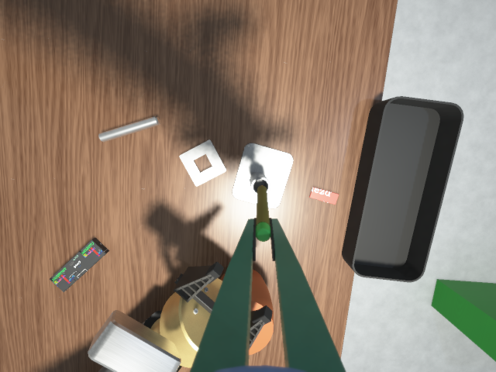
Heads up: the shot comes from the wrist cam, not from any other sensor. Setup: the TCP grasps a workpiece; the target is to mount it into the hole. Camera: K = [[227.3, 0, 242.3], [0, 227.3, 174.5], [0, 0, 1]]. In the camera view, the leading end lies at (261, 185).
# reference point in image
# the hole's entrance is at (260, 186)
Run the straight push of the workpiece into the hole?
No. Tilt the workpiece's rear end 4° right and 8° up in the image, pivoting on its leading end. Then push it straight in.
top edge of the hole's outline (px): (260, 179)
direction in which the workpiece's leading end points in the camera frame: [0.07, -0.28, 0.96]
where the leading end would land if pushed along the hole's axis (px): (261, 184)
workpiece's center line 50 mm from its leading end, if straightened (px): (266, 195)
